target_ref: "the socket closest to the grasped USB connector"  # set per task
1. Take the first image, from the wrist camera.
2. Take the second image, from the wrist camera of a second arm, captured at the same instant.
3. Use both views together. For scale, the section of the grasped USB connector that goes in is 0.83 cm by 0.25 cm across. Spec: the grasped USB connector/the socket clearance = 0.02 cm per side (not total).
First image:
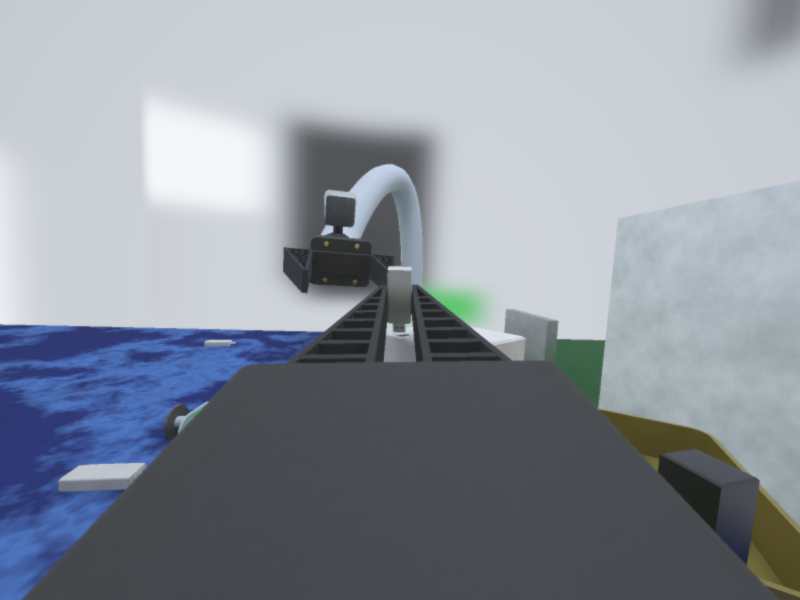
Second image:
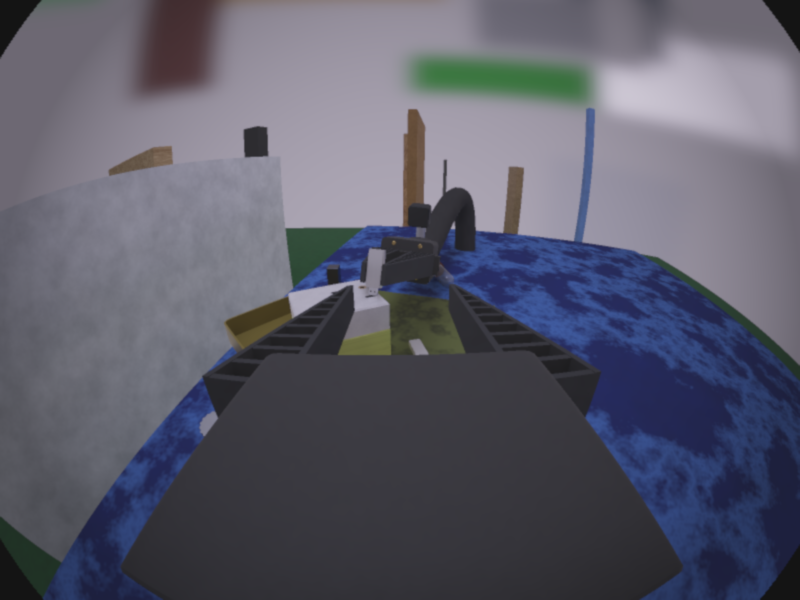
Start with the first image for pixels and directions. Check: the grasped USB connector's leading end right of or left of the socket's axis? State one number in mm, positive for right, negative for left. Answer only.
-3
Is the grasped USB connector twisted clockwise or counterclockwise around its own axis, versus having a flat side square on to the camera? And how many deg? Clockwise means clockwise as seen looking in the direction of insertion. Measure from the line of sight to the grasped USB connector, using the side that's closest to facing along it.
Can't tell exactly from this view: probably between 22° clockwise and 13° counterclockwise. A closer look or another angle would help.
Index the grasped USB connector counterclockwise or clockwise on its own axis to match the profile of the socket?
counterclockwise
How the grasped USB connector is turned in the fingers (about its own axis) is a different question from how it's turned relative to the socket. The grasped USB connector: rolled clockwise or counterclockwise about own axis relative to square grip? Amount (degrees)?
Hard to tell from this view: probably between 23° clockwise and 12° counterclockwise. A closer look or another angle would help.
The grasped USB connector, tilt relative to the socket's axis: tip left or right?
right
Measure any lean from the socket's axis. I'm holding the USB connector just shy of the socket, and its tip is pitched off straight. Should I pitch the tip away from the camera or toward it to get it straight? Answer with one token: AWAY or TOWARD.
TOWARD
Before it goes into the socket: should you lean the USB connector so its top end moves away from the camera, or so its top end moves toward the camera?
away
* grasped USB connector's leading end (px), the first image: (399,331)
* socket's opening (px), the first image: (403,335)
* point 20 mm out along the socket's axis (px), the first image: (405,302)
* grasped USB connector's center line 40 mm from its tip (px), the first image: (399,268)
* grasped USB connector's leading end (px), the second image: (372,295)
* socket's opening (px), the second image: (370,296)
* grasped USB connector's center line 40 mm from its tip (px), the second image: (377,249)
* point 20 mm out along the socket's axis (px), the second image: (369,275)
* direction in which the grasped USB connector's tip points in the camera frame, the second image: [-0.11, 0.98, 0.16]
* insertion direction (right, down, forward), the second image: [-0.01, 0.90, 0.44]
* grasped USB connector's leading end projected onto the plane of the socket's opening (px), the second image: (372,297)
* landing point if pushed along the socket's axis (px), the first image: (399,334)
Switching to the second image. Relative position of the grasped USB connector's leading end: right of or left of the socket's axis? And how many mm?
right, 2 mm
